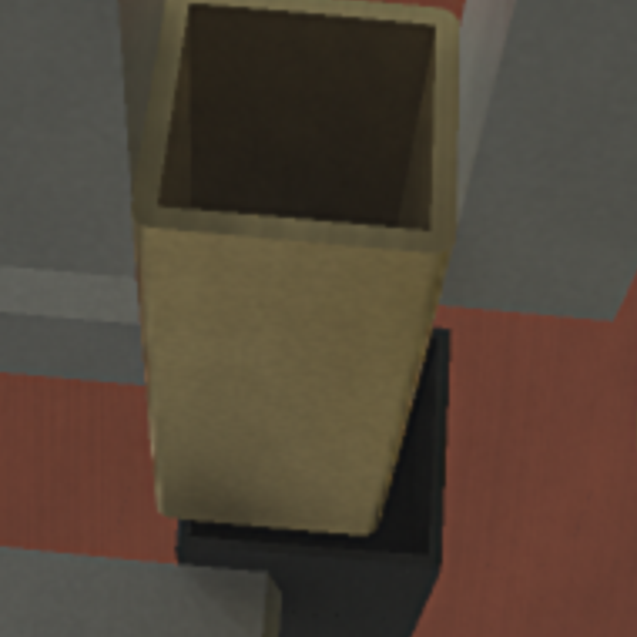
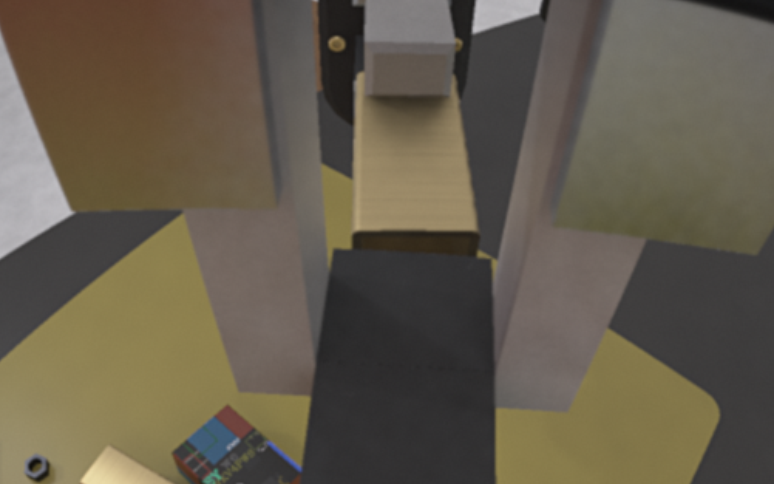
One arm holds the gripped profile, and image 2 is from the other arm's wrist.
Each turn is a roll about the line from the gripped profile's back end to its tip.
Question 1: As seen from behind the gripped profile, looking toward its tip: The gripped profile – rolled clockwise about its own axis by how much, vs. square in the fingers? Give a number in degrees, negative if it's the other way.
0
